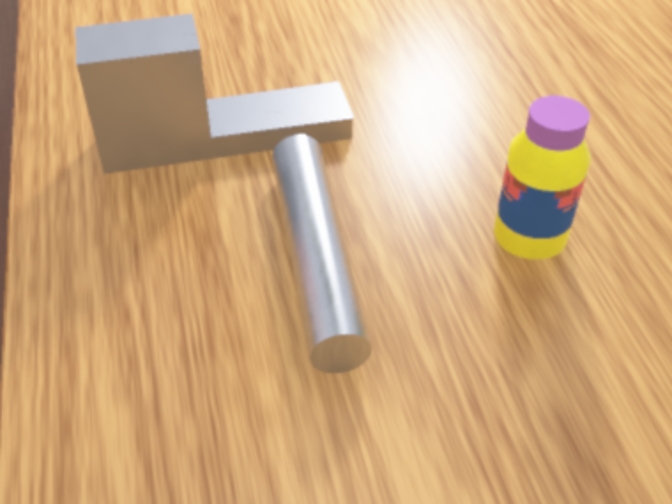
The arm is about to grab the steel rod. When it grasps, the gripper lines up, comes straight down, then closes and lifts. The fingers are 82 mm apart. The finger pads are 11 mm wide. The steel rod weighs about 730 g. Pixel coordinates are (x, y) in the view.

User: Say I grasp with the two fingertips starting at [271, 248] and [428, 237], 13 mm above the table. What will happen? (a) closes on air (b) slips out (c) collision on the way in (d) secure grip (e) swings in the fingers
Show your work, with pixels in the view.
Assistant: Way in: clear.
The fingers overlap it by 15 mm from their tips.
Width at the pads: 28 mm
Once gripped, the pads press on it head-on.
Weight: about 730 g
Center of mass: [316, 243], 1 mm horizontally from the middle of where it's gripped
The pads can hold that.
Answer: d
